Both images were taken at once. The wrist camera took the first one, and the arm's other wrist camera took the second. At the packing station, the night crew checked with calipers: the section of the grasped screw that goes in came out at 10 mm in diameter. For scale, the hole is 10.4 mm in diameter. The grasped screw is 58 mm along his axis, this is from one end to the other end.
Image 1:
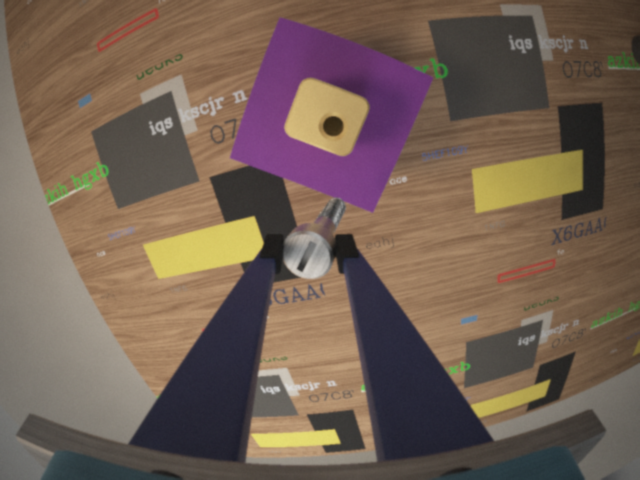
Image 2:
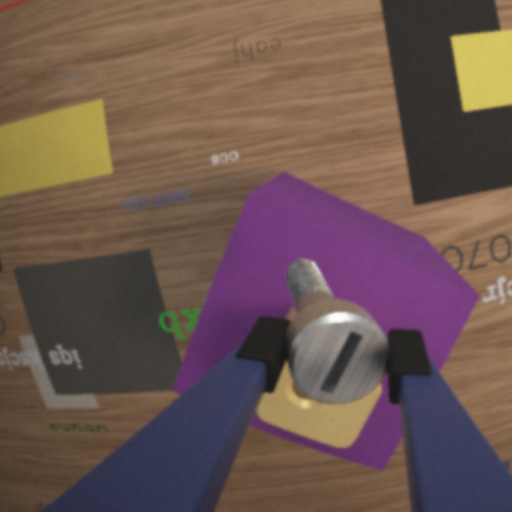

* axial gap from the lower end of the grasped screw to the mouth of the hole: 2.1 mm
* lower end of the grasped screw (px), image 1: (336, 206)
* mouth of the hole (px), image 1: (333, 126)
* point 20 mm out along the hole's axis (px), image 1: (332, 129)

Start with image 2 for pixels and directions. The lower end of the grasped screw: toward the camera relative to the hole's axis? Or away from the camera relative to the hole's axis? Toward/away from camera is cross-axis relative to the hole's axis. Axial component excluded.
toward
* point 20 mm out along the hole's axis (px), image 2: (304, 423)

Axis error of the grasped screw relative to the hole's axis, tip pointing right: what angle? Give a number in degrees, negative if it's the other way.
-10

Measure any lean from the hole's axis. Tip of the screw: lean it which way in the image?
Right
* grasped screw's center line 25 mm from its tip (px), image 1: (326, 223)
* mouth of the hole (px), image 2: (307, 390)
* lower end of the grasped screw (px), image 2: (302, 274)
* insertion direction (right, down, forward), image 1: [0.07, -0.40, 0.92]
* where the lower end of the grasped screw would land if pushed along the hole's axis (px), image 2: (302, 272)
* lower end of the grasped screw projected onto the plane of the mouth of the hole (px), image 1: (336, 205)
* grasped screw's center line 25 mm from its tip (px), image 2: (314, 302)

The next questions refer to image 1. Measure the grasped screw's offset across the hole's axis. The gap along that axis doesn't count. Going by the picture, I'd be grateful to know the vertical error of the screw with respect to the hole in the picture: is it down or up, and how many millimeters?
Down, 40.3 mm

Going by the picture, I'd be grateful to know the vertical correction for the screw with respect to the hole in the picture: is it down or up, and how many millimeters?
Up, 40.3 mm

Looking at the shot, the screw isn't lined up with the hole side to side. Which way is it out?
Right

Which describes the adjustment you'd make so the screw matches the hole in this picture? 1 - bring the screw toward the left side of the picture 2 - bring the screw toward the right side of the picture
1
